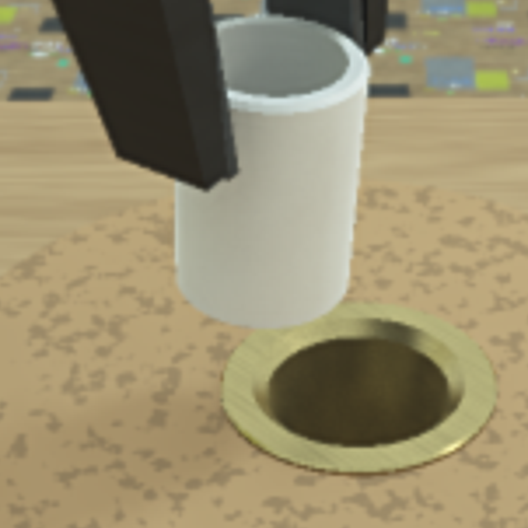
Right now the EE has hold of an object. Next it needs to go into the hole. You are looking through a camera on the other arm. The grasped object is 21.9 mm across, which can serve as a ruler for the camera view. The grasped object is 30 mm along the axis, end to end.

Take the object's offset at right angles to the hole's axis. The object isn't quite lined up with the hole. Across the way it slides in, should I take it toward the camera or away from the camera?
away
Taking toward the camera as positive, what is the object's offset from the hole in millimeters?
3.1 mm
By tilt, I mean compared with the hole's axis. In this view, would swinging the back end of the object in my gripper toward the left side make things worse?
No
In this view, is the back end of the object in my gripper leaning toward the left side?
No
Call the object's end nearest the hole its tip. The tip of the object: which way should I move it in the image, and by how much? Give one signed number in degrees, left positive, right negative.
-4°
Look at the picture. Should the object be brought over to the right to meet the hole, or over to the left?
right
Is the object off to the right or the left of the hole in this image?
The left
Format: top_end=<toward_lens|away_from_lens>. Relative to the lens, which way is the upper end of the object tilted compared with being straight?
top_end=toward_lens
